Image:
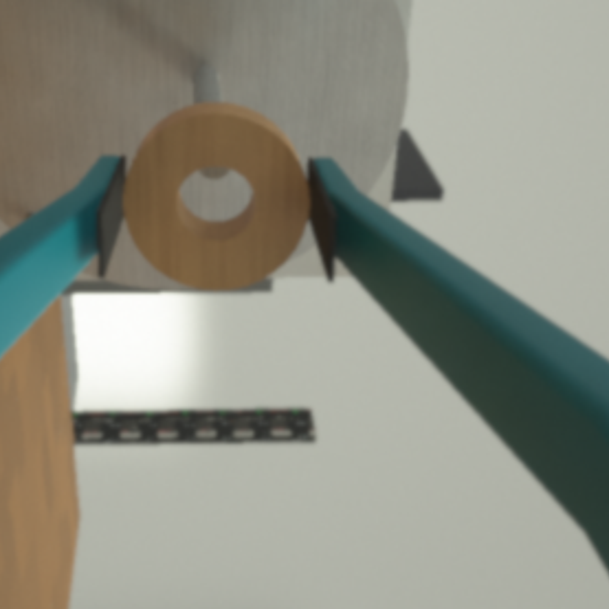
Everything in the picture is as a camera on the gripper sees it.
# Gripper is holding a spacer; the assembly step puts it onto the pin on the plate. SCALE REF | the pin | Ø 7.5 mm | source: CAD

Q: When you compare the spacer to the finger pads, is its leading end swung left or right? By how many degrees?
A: 0 deg
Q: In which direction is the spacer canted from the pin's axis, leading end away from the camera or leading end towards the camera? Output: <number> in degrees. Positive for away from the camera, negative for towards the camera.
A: 11
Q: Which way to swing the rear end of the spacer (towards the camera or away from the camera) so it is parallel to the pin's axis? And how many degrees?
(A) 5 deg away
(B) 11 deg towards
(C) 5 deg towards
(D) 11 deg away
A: D
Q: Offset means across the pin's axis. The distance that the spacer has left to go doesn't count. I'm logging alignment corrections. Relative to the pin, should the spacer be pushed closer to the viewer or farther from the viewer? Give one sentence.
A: It should be pushed closer to the viewer.
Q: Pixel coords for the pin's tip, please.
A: (214, 164)
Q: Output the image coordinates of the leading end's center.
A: (216, 186)
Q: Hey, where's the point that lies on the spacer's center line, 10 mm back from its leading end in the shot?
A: (215, 203)
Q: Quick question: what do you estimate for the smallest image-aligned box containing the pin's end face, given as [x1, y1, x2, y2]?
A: [197, 149, 231, 179]
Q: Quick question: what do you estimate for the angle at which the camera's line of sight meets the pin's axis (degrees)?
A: 29
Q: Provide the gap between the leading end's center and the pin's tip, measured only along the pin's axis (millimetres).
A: 6.6
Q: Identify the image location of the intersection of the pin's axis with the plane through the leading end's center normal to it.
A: (215, 179)
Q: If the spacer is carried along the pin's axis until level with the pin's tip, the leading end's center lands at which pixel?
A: (214, 171)
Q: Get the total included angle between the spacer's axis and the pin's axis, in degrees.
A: 11
